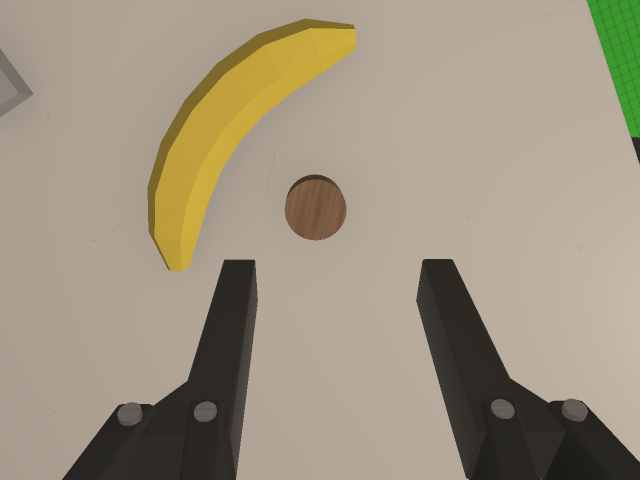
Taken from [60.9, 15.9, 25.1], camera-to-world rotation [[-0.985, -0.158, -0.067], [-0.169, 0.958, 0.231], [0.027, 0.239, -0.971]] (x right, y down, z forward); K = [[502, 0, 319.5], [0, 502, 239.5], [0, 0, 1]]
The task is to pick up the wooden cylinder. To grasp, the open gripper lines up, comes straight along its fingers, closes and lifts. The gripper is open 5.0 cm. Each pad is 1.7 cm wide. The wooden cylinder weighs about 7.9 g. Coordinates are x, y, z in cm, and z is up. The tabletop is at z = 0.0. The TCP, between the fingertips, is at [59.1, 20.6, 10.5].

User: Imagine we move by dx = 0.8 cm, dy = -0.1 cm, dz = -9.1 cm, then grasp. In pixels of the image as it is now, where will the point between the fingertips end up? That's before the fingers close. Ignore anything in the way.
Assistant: [311, 216]

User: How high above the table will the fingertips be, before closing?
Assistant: 1.4 cm

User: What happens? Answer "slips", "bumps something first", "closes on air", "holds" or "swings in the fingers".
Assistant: holds

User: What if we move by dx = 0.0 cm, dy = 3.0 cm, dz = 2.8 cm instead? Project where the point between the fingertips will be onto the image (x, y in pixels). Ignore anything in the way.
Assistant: [324, 420]

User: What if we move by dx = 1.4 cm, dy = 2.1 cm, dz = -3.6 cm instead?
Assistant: [288, 296]

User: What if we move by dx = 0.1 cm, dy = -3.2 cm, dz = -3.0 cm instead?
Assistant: [347, 168]

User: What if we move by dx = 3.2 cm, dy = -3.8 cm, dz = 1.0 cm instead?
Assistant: [246, 139]

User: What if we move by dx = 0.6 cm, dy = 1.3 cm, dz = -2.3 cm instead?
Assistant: [311, 292]

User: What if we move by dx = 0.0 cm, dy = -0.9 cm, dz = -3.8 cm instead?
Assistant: [335, 227]

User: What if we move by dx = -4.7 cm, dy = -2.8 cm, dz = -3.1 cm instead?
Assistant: [473, 200]
